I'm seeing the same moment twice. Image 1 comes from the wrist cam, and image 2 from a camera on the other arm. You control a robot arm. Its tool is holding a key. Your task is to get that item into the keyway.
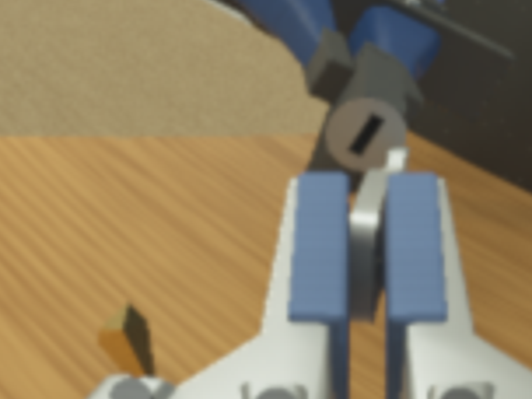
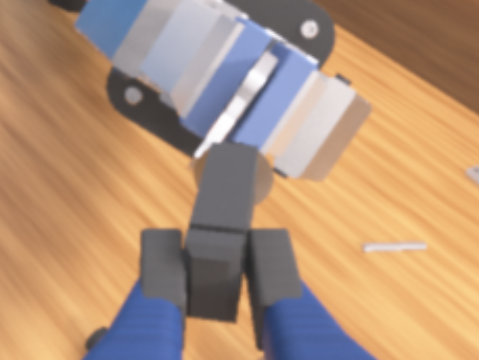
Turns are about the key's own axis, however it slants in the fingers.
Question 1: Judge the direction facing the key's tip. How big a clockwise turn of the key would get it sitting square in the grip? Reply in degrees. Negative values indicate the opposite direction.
1.9
